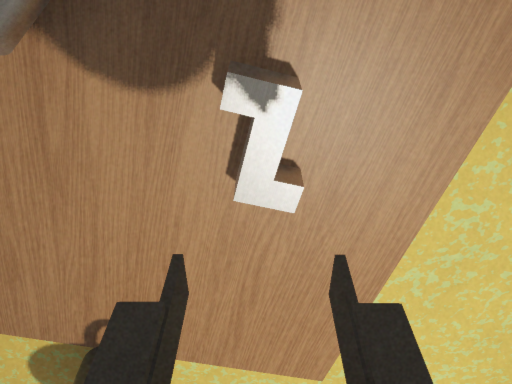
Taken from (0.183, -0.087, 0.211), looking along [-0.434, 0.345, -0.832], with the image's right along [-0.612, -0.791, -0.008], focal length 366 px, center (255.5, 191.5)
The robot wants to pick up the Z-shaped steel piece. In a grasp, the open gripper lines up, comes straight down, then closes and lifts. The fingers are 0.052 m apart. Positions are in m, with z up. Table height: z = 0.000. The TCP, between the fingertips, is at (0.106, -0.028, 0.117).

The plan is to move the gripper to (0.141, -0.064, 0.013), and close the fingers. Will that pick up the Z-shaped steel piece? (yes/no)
no

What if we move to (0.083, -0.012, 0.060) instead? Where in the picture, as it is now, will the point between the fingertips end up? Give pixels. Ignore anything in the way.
(262, 231)

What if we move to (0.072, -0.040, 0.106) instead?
(331, 286)

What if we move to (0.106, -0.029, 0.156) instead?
(262, 376)
